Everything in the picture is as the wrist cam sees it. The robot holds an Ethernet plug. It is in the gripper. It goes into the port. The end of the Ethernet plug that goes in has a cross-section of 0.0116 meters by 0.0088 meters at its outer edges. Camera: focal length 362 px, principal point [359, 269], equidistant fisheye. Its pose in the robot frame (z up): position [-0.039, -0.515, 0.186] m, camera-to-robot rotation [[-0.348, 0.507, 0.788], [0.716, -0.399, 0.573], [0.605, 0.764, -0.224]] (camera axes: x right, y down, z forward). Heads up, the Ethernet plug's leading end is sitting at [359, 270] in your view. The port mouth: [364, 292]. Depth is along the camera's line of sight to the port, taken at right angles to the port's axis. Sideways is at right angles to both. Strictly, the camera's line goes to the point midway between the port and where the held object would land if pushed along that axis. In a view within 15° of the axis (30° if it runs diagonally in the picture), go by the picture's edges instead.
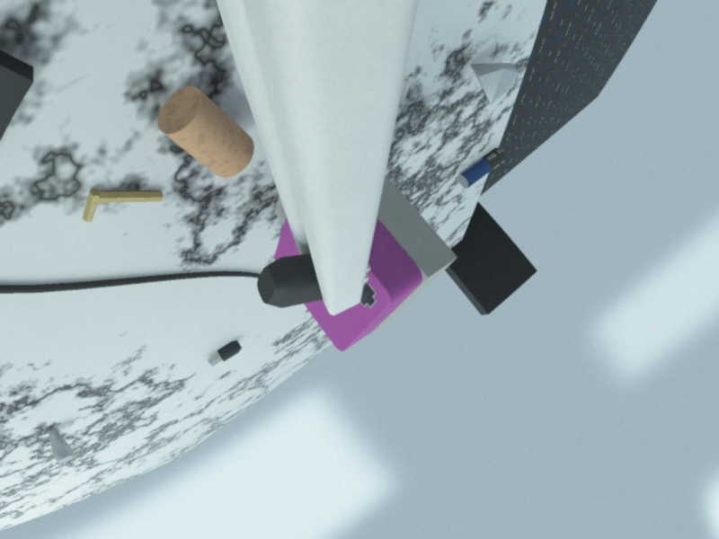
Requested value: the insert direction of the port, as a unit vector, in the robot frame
[0.00, 1.00, 0.00]
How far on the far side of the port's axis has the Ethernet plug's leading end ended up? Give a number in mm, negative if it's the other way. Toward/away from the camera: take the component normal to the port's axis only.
-9.9
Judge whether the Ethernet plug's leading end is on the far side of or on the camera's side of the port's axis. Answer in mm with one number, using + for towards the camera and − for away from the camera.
9.9
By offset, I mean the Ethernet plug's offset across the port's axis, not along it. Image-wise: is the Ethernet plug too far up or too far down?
Too far up
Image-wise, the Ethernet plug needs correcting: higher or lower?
Lower
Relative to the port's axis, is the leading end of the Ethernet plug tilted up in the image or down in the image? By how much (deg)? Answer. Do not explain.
14.5° down
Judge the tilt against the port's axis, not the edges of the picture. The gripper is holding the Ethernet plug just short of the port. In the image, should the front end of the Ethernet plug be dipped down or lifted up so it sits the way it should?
up
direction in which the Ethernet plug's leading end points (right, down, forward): [0.74, -0.12, 0.66]
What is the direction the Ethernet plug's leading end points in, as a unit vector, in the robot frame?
[0.21, 0.96, 0.21]
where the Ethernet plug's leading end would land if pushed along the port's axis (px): [365, 267]
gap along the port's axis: 3.0 mm
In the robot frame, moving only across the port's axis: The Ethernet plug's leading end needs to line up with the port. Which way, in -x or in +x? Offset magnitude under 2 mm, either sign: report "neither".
+x
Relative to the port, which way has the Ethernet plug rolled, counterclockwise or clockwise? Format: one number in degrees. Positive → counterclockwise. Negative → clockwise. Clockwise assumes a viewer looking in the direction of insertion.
2.2
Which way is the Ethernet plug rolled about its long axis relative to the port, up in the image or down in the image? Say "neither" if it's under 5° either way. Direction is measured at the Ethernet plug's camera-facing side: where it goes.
neither
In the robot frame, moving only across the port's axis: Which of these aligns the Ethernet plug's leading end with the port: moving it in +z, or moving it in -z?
+z
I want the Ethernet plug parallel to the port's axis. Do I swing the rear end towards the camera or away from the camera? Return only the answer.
away
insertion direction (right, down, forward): [0.72, -0.40, 0.57]
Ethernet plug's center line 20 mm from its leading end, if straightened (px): [320, 292]
